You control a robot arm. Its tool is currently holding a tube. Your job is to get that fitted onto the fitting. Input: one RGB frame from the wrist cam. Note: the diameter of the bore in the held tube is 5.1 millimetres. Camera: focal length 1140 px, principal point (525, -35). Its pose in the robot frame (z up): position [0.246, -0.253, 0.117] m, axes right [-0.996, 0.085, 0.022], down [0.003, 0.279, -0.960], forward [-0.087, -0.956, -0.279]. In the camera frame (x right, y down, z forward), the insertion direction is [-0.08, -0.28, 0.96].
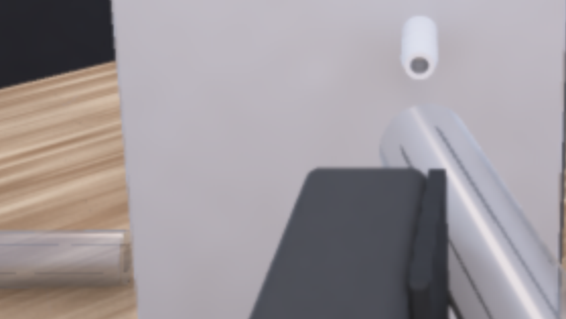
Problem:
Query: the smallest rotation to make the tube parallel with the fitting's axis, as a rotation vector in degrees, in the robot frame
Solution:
[0, 0, -14]
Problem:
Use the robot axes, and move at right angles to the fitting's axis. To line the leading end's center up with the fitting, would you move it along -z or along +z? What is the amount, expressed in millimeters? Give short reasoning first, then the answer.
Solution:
Move right ≈ -0.5 mm, along [-1.00, 0.00, -0.01]
Move to the far side ≈ -3.7 mm, along [0.01, 0.00, -1.00]
z: -0.5 × -0.01 + -3.7 × -1.0 = 3.7 mm
=> 3.7 mm +z
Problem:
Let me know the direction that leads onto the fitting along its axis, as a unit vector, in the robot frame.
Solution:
[0.00, -1.00, 0.00]
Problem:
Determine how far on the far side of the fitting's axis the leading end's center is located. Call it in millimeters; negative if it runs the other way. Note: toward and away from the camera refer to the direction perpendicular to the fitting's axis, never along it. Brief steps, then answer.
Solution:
Leading end at (423, 145), fitting at (419, 65)
Gap along the axis ≈ 15.1 mm
Pushed straight on, it lands at (423, 93)
Its miss has a component of 27.8 px to the far side
Scale that way ≈ 7.46 px/mm
Offset = 27.8 / 7.46 = 3.7 mm
=> 3.7
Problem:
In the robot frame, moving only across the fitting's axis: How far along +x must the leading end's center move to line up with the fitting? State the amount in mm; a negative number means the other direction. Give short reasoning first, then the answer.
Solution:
Move right ≈ -0.5 mm, along [-1.00, 0.00, -0.01]
Move to the far side ≈ -3.7 mm, along [0.01, 0.00, -1.00]
x: -0.5 × -1.0 + -3.7 × 0.01 = 0.5 mm
=> 0.5
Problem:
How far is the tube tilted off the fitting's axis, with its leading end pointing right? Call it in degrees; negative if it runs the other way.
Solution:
-14
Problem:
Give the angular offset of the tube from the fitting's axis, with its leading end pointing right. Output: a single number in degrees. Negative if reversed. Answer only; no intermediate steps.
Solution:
-14
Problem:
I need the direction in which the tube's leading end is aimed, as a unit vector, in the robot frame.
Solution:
[0.24, -0.97, -0.01]
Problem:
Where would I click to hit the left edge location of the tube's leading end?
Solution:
(378, 149)
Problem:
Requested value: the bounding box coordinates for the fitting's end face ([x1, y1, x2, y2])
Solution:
[404, 51, 434, 79]
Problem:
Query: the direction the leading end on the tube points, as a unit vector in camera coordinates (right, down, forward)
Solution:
[-0.32, -0.27, 0.91]
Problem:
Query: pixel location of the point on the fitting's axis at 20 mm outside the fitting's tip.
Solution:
(418, 133)
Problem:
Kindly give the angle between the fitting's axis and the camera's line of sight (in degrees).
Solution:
21
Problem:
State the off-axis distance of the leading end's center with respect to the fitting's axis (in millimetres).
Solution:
3.8
